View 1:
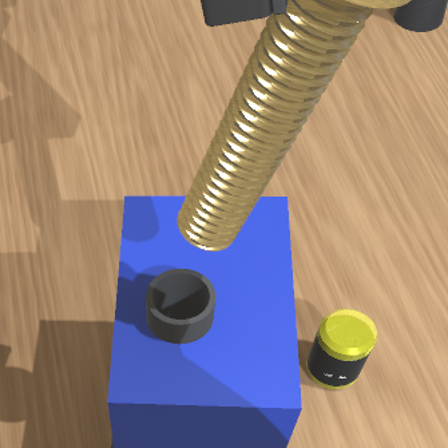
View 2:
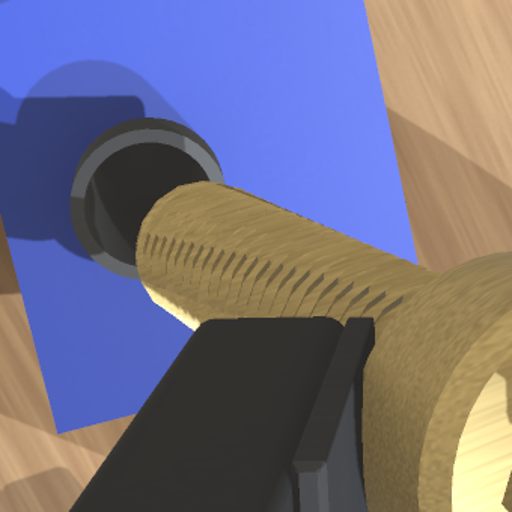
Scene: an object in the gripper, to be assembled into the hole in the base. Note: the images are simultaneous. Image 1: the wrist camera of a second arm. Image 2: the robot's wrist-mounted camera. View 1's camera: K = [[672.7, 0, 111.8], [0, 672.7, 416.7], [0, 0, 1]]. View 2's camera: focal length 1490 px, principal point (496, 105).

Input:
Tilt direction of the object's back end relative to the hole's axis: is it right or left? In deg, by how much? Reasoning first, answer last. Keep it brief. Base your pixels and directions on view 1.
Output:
Tip at (205, 227)
50 mm back along its center line: (300, 50)
If it were straight, that would be at (222, 34)
The difference has a component of 79.1 px right
At about 5.5 px/mm, that's 79.1 / 5.5 = 14.4 mm
Its back end leans asin(14.4 / 50) = 17° that way, so its tip points left
Final answer: 17° right
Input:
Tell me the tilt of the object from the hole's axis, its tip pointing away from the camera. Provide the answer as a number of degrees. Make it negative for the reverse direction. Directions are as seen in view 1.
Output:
1
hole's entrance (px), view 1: (180, 295)
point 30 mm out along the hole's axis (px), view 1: (184, 221)
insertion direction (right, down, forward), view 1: [0.06, 0.46, 0.88]
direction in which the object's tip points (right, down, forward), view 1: [-0.22, 0.40, 0.89]
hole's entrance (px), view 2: (149, 205)
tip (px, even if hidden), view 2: (201, 247)
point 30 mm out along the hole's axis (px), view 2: (152, 260)
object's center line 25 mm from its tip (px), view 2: (285, 294)
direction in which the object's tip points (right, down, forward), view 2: [-0.50, -0.10, 0.86]
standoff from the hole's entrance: 28.3 mm
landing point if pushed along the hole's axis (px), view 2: (192, 197)
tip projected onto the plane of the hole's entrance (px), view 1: (199, 297)
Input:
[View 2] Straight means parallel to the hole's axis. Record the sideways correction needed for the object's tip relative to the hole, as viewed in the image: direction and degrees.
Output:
Right, 17°
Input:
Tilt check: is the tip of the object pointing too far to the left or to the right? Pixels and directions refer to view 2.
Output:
left
